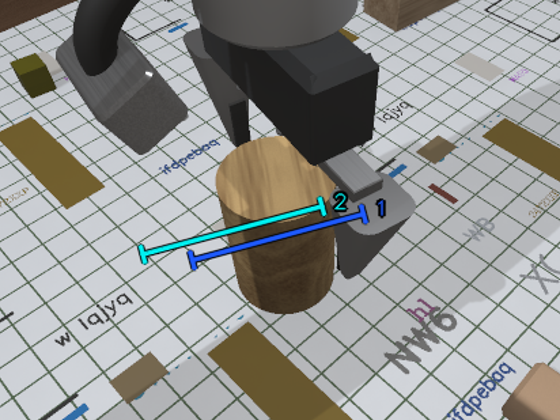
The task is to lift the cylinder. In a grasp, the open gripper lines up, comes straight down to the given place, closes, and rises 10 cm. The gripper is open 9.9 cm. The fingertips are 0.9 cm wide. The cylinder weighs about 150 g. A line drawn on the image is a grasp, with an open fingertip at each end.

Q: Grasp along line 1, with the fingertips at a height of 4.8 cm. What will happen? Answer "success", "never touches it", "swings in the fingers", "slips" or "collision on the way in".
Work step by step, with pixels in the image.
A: Open fingertips: [192, 260] and [363, 214]
Way in: clear.
The fingers overlap it by 3.6 cm from their tips.
Width at the pads: 5.9 cm
Once gripped, the pads press on it about 5° from head-on.
Weight: about 150 g
Center of mass: [281, 230], 0.9 cm horizontally from the middle of where it's gripped
The pads can hold that.
Answer: success
